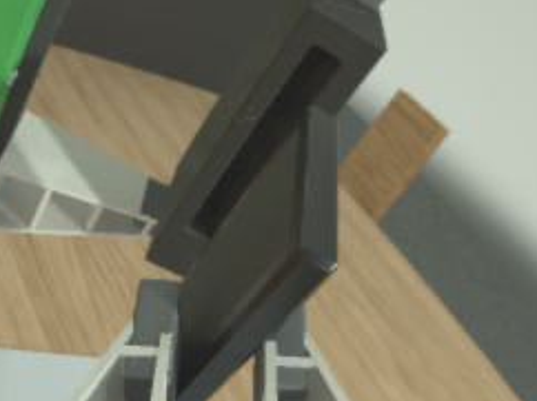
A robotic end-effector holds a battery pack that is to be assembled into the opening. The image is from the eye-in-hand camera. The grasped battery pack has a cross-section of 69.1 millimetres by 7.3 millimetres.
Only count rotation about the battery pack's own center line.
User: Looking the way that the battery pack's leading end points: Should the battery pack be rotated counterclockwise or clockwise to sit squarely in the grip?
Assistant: counterclockwise
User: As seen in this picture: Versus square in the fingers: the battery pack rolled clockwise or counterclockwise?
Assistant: clockwise
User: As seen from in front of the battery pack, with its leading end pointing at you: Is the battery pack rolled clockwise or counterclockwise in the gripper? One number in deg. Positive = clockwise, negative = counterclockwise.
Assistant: -24.8
